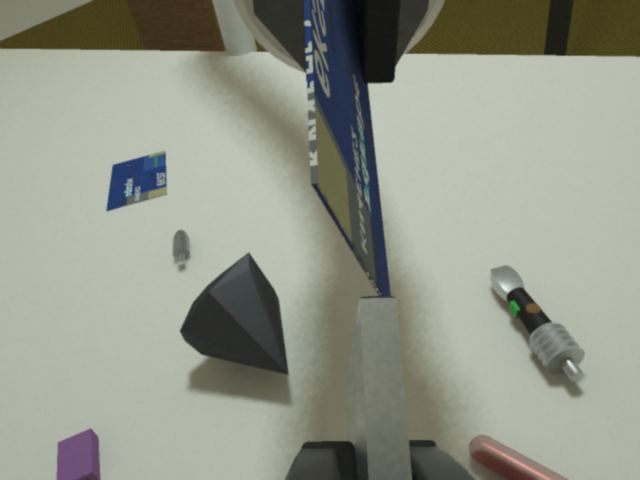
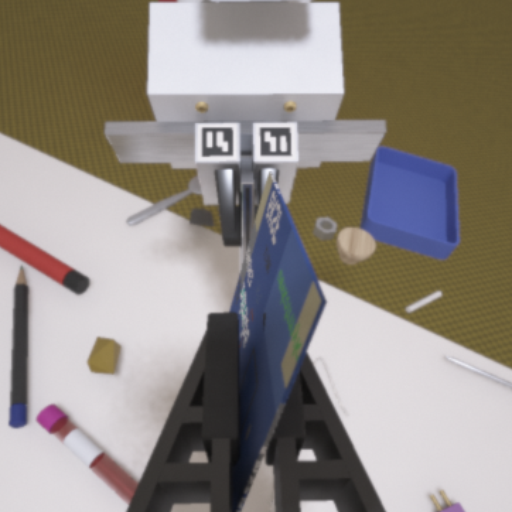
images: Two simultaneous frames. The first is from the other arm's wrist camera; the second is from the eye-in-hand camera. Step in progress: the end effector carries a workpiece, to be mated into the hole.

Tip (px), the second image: [248, 249]
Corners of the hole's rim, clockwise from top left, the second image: [245, 189], [249, 189], [250, 317], [246, 317]
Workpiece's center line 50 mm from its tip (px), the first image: [344, 40]
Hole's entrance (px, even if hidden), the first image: [363, 355]
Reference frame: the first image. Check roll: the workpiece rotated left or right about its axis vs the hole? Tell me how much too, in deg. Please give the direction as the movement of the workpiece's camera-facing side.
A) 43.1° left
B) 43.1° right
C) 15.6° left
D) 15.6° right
C
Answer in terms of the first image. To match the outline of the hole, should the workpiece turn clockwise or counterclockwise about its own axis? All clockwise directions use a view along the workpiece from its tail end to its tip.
Counterclockwise
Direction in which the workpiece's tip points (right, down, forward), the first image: [0.04, 0.90, -0.43]
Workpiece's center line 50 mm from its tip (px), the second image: [257, 325]
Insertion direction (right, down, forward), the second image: [-0.02, -0.54, 0.84]
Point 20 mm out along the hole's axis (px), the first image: [357, 247]
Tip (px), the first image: [363, 266]
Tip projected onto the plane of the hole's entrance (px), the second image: [247, 236]
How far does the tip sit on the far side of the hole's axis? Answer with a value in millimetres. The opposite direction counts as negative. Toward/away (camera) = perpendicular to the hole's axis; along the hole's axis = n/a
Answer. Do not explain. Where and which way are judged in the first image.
-9
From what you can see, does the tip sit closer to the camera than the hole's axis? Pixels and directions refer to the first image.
Yes
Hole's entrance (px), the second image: [248, 259]
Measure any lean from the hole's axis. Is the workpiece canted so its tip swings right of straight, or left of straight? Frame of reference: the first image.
Right
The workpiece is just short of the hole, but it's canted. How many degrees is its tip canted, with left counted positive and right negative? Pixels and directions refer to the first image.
-1.6°
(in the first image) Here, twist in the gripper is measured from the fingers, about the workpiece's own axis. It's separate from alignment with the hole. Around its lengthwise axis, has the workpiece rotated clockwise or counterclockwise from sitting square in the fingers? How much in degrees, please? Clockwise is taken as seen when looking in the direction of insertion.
Clockwise, 15.6°
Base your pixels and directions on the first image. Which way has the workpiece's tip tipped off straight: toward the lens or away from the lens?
Away from the lens, by 1.9°.
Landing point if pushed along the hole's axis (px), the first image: [367, 340]
